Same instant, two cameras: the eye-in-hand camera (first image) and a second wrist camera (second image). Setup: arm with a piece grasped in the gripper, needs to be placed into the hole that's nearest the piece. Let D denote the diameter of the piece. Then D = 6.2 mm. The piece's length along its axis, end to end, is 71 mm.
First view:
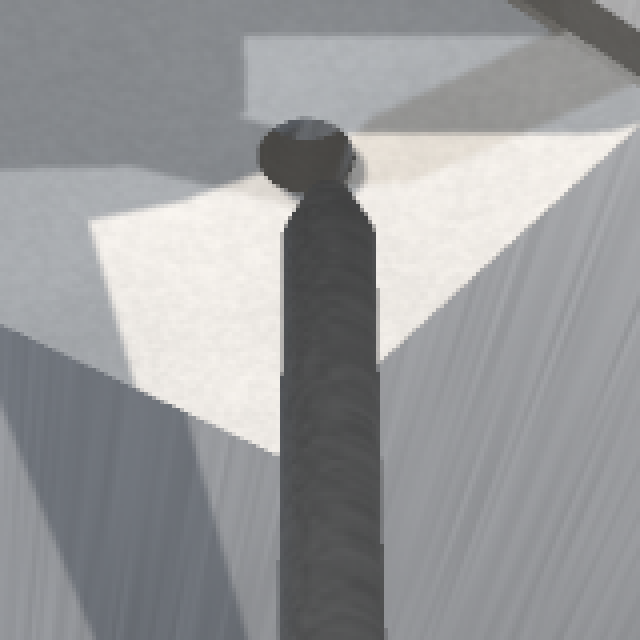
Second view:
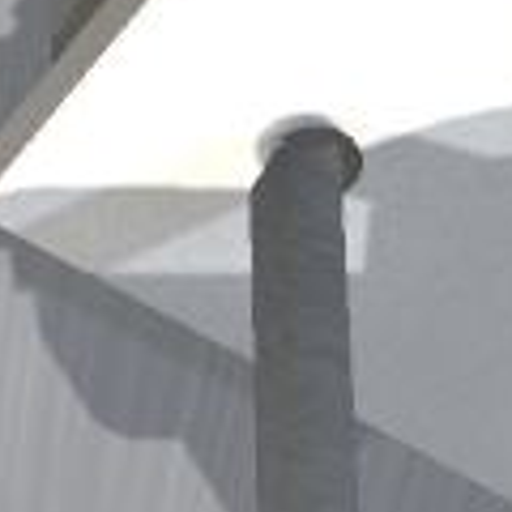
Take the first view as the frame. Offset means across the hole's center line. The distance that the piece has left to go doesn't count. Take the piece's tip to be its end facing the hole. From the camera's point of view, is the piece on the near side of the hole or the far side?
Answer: The far side.
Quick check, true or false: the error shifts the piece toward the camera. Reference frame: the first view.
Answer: False
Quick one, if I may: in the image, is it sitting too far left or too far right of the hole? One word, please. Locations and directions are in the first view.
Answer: right
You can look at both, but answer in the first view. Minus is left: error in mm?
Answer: 1.5 mm
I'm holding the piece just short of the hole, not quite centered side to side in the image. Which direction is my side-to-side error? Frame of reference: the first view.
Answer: Rightward.
